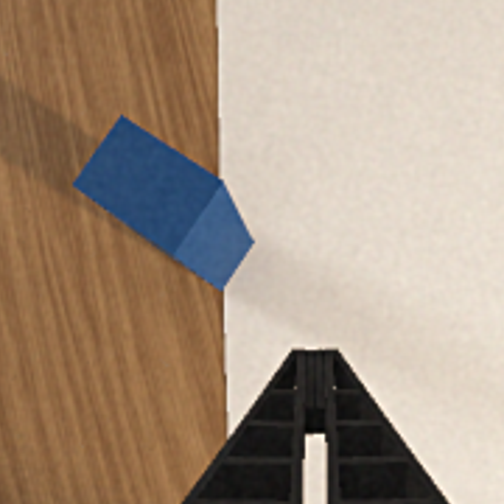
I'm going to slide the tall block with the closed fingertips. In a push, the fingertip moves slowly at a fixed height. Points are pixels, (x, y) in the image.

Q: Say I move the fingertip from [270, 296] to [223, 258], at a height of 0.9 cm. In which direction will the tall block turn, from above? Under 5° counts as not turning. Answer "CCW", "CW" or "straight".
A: straight
